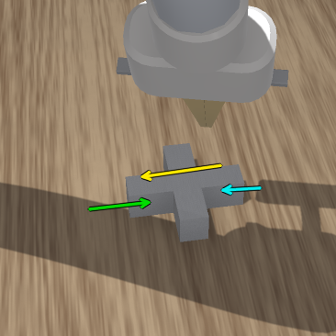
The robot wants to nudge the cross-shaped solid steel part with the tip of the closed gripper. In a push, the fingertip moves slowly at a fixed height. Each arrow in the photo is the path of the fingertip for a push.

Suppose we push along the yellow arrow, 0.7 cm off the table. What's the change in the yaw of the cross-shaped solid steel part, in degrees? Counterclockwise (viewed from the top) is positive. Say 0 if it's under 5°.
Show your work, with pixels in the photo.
The push goes from (220, 165) to (142, 176).
In the photo, it goes mostly left.
The center of mass is at (184, 190). Projected to the push's height, it's at (184, 196).
The push's line passes above the center of mass.
Pushing left, above the center of mass, turns it counterclockwise.
Answer: 51
